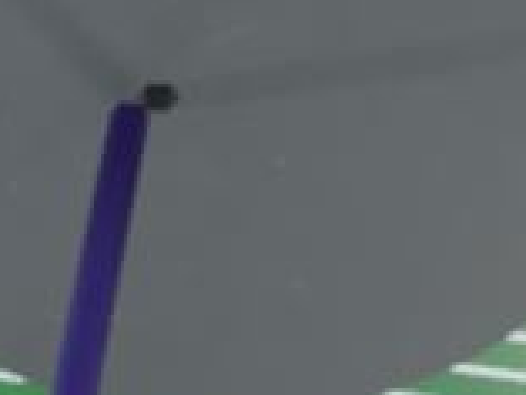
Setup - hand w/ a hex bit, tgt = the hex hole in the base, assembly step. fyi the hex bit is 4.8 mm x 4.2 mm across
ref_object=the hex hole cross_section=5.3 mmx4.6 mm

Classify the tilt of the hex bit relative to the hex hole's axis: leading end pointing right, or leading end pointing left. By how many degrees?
Right, 8 degrees
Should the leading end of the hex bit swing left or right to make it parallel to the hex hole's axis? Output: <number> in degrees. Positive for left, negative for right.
8
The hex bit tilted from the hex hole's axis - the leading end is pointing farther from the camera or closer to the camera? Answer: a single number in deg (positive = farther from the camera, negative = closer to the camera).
-1
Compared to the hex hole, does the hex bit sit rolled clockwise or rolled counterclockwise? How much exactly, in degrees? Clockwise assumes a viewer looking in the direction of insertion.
0 degrees
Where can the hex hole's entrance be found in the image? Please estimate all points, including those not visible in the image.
(157, 97)
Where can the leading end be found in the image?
(130, 113)
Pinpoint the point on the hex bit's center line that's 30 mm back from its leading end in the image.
(90, 316)
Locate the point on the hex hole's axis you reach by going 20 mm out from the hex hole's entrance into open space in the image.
(157, 226)
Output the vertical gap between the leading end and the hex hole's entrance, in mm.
1.8 mm
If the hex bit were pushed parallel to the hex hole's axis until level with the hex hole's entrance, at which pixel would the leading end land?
(130, 102)
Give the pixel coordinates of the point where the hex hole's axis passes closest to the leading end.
(157, 108)
